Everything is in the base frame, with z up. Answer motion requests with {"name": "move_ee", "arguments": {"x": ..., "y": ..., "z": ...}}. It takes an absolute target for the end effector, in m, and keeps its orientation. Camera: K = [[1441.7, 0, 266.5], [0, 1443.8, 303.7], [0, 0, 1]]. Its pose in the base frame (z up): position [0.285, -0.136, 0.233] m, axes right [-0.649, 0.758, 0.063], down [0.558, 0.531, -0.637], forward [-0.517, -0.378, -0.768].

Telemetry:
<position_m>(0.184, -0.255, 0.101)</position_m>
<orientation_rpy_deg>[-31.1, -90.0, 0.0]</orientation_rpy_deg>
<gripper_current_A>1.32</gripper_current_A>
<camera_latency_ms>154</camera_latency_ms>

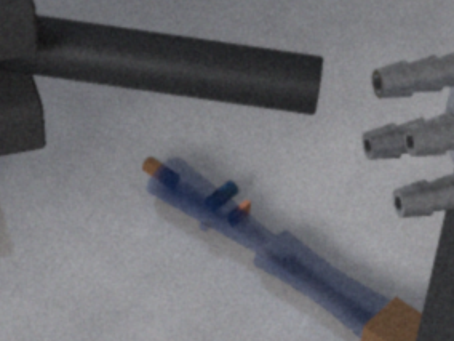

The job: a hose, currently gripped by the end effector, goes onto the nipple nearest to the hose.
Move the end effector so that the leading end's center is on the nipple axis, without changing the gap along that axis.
{"name": "move_ee", "arguments": {"x": 0.184, "y": -0.255, "z": 0.100}}
